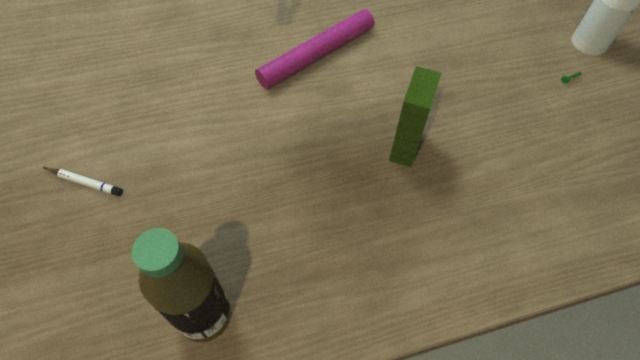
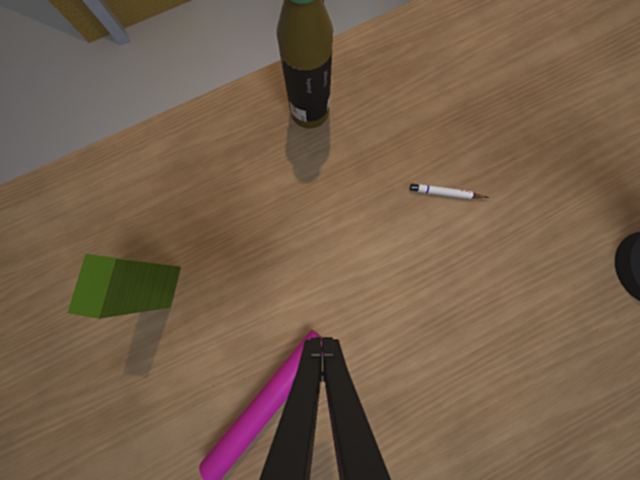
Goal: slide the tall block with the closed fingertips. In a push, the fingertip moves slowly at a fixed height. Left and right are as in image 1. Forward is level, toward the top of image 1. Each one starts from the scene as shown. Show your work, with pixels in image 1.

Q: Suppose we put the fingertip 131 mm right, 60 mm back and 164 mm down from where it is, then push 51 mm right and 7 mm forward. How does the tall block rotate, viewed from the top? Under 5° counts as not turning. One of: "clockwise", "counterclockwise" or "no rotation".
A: Center of mass: (413, 119)
Path: (368, 137) to (412, 133)
Looking along the push, its line passes 12 mm left of the center of mass.
Pushing on the left turns it clockwise.
Answer: clockwise

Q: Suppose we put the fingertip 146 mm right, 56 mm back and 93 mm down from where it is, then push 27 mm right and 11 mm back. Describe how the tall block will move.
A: Center of mass: (413, 119)
Path: (389, 94) to (417, 103)
The push is 80 mm up, and the edge of the base is 13 mm past the center of mass.
Tipping takes table friction over about 0.2, and most tables have more.
Answer: It starts to tip over.

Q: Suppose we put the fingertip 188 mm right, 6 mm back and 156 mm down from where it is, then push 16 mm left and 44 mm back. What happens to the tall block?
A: Center of mass: (413, 119)
Path: (414, 97) to (404, 127)
Looking along the push, its line passes 8 mm right of the center of mass.
Pushing on the right turns it counterclockwise.
Answer: It slides, and turns counterclockwise by about 15° (seen from above).
